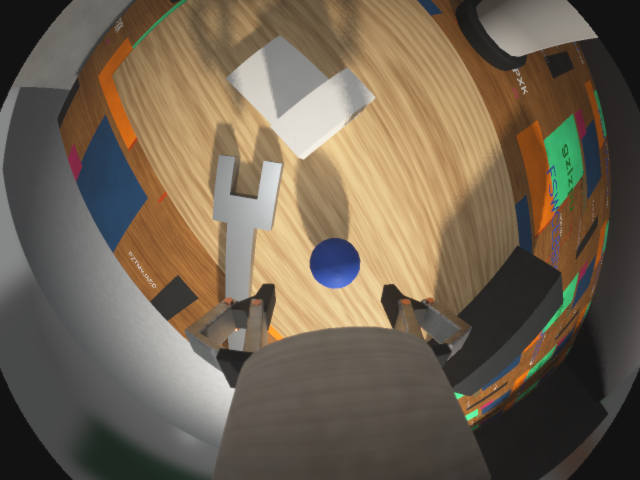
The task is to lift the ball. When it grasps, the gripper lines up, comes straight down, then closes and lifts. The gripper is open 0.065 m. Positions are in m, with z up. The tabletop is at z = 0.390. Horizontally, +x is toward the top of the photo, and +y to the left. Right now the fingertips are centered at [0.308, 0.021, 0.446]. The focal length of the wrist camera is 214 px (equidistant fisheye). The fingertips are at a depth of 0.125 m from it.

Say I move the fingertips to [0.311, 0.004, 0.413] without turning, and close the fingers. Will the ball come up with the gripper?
Yes.

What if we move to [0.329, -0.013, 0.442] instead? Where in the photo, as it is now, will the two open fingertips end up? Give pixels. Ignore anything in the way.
[333, 257] and [434, 257]
